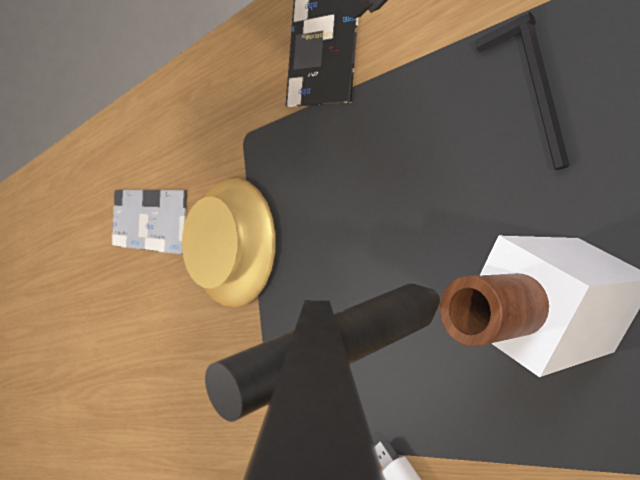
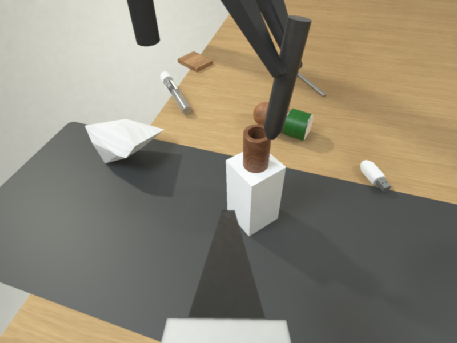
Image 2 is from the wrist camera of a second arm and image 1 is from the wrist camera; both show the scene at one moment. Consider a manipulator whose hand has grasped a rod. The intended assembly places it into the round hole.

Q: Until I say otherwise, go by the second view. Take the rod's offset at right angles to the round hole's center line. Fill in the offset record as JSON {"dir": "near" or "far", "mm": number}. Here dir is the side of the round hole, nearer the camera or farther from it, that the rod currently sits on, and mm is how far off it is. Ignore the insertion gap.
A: {"dir": "near", "mm": 7.1}

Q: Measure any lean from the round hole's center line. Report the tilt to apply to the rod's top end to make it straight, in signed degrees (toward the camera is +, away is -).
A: +11°

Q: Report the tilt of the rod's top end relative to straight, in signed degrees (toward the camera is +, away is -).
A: -11°

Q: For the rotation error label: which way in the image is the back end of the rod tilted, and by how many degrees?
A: Right, 7°

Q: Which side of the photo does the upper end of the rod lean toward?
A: The right.

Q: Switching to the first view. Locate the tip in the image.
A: (431, 298)

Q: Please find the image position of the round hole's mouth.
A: (469, 311)

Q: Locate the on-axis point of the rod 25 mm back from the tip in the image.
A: (379, 322)

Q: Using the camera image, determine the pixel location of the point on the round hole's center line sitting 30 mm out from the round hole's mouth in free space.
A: (410, 319)

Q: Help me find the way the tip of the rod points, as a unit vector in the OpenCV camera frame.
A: [0.71, -0.20, 0.67]

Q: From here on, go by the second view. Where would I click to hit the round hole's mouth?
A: (257, 132)

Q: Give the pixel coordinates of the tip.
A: (270, 137)

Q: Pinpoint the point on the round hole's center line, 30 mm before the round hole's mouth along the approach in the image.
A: (259, 98)

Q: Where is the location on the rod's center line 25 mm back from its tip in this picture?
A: (278, 105)

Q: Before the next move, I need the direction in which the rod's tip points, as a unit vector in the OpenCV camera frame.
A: [-0.13, 0.79, 0.59]

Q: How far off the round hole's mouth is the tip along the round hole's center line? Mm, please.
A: 2.3 mm

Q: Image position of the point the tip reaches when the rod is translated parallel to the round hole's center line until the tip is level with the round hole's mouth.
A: (270, 140)

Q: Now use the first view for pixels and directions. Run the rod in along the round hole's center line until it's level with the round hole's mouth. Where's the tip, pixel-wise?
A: (435, 298)
